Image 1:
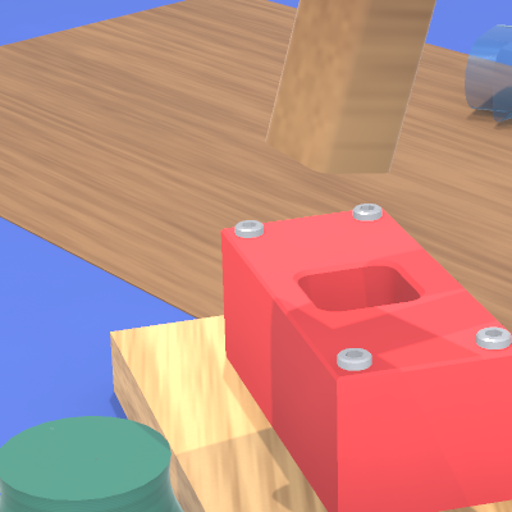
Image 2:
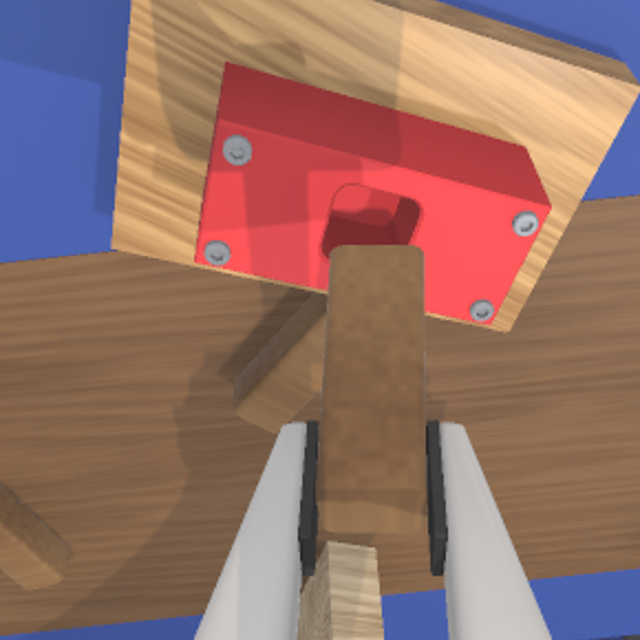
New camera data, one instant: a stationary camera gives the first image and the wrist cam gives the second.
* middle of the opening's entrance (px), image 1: (357, 284)
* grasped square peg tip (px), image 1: (327, 156)
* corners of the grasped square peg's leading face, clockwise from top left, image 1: (259, 139), (335, 139), (396, 173), (318, 173)
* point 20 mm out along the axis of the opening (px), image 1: (357, 199)
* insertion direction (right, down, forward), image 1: [0.09, 0.90, 0.43]
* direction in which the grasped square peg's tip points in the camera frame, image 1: [-0.17, 0.90, 0.41]
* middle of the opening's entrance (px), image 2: (370, 232)
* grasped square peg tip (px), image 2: (378, 277)
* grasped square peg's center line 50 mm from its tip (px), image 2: (373, 471)
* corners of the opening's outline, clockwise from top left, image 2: (340, 183), (425, 204), (397, 276), (317, 259)
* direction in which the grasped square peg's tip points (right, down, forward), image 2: [0.02, -0.88, 0.47]
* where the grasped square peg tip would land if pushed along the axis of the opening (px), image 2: (367, 204)
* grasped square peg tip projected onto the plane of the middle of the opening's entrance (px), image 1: (328, 295)
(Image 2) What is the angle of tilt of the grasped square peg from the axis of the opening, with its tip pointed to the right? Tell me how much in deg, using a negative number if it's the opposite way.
7
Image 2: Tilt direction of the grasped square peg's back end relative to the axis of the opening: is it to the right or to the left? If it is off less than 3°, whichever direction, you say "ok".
left
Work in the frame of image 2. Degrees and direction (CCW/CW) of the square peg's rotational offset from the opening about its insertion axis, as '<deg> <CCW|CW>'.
20 CCW
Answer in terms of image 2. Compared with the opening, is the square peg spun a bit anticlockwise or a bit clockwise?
anticlockwise
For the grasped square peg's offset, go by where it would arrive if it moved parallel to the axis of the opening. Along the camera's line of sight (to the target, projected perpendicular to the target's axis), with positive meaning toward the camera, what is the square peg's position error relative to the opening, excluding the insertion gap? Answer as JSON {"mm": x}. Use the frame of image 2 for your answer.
{"mm": 8.1}
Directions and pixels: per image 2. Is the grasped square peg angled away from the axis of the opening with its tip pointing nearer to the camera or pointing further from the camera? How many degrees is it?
nearer, 13°
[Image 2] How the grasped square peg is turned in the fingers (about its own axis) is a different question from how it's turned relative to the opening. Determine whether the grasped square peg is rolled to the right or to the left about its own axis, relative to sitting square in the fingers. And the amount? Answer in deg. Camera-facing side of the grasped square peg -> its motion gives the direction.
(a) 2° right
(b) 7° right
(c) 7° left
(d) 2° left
d
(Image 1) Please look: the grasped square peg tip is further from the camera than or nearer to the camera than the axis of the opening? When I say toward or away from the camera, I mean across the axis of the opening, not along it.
nearer
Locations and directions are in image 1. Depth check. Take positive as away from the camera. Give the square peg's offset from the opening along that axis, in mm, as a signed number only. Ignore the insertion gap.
-5.2
